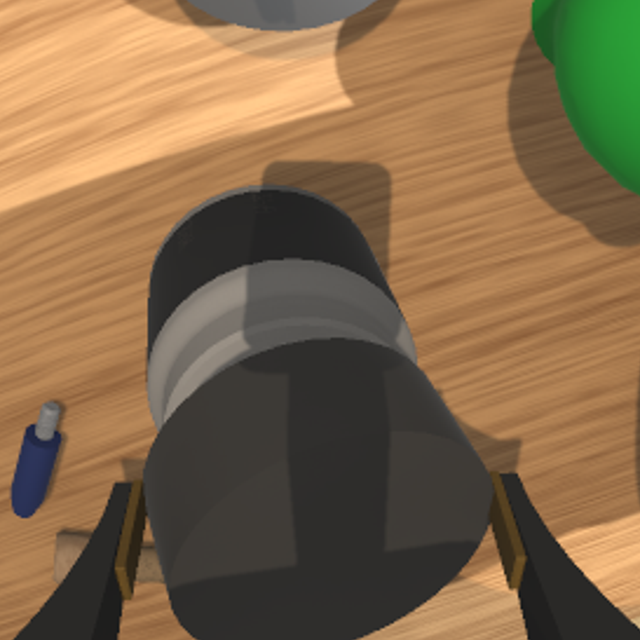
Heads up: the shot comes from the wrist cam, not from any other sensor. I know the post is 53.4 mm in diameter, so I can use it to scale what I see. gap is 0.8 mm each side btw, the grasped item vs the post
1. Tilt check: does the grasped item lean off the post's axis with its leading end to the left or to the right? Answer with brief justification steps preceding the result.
Leading end at [296, 464]
20 mm back along its center line: [332, 546]
If it were straight, that would be at [313, 543]
The difference has a component of 18.2 px to the right
At about 5.96 px/mm, that's 18.2 / 5.96 = 3.1 mm
Its back end leans asin(3.1 / 20) = 9° that way, so its leading end points to the left
Answer: Left

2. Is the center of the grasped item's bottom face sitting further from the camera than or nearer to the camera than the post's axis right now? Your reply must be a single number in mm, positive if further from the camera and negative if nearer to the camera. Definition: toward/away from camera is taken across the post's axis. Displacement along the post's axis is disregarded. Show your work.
Leading end at [296, 464], post at [294, 432]
Gap along the axis ≈ 16.3 mm
Pushed straight on, it lands at [285, 410]
Its miss has a component of 23.0 px nearer to the camera
Scale that way ≈ 3.84 px/mm
Offset = 23.0 / 3.84 = 6.0 mm
Answer: -6.0

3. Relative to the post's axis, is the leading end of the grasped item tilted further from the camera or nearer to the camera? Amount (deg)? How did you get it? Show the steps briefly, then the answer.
Leading end at [296, 464]
20 mm back along its center line: [332, 546]
If it were straight, that would be at [313, 543]
The difference has a component of 8.9 px further from the camera
At about 3.98 px/mm, that's 8.9 / 3.98 = 2.2 mm
Its back end leans asin(2.2 / 20) = 6° that way, so its leading end points nearer to the camera
Answer: 6° nearer
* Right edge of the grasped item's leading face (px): [439, 415]
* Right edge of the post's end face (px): [415, 406]
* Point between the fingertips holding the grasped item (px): [317, 490]
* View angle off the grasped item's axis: 49°
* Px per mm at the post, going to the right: 4.9
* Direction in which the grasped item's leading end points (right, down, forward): [-0.32, -0.69, 0.65]
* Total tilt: 11°
